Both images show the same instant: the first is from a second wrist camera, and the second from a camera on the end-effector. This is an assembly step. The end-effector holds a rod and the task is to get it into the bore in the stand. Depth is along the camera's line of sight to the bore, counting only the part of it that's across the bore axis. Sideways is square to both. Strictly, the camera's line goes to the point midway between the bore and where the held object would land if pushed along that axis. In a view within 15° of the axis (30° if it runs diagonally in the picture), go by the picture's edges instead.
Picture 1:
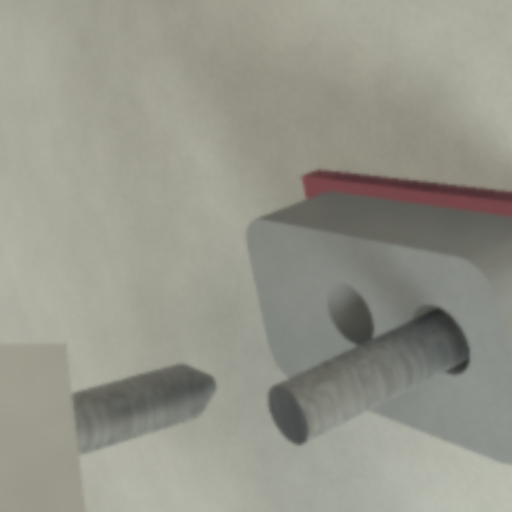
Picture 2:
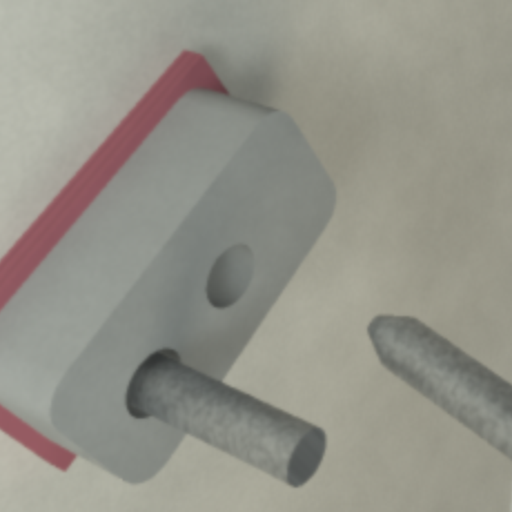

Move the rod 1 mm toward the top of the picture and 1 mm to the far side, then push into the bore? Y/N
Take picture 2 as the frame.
No. That move goes the wrong way. Swing the rod's back end 12° toward the top of the picture and 8° to the near side, pivoting on its tip. Move the rod 1 mm toward the bottom of the picture and 1 mm to the far side. Then push it straight in.
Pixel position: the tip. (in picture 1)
(209, 384)
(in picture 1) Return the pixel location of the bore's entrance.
(349, 313)
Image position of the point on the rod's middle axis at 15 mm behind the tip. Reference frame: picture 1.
(114, 412)
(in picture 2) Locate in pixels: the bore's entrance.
(231, 275)
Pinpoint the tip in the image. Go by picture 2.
(374, 323)
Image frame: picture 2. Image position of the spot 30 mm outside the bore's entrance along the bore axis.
(425, 353)
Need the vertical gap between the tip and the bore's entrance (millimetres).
23 mm
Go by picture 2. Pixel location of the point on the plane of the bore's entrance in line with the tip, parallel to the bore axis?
(230, 266)
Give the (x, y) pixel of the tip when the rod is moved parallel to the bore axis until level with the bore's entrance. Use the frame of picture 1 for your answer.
(347, 321)
